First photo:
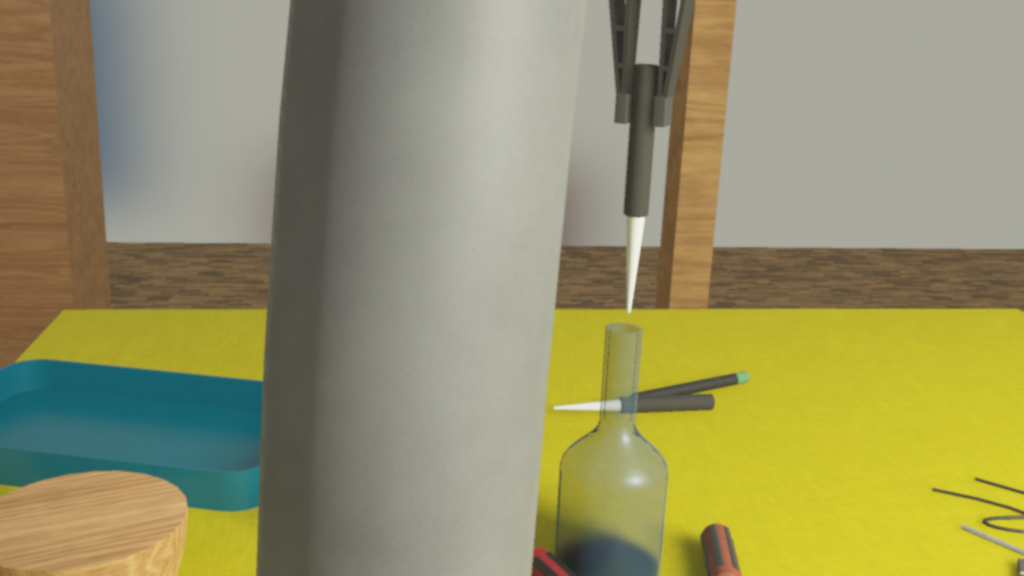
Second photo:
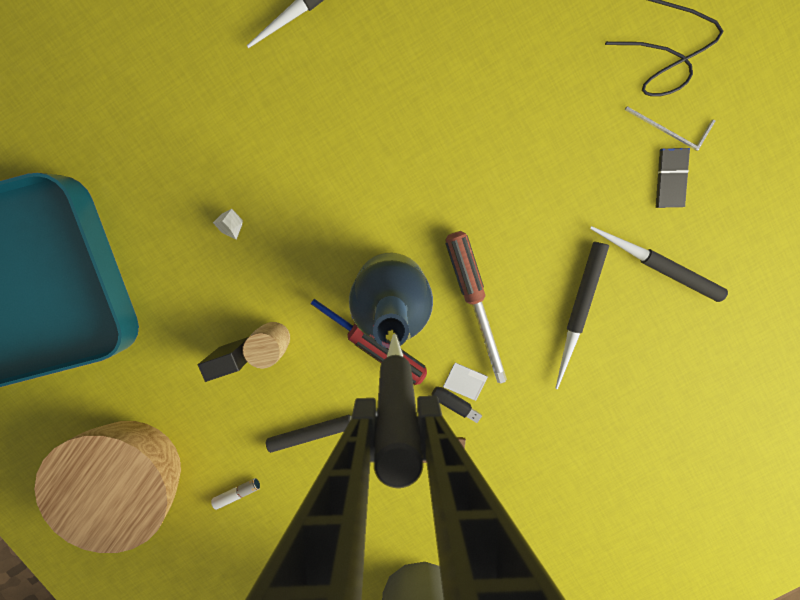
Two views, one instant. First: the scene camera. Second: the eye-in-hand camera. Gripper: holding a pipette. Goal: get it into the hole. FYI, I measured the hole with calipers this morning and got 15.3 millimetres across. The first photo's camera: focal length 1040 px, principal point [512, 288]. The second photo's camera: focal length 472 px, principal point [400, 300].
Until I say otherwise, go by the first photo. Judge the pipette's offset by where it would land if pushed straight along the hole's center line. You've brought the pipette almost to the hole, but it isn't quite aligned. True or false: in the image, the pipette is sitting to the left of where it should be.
False
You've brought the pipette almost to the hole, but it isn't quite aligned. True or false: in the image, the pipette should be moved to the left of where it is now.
True
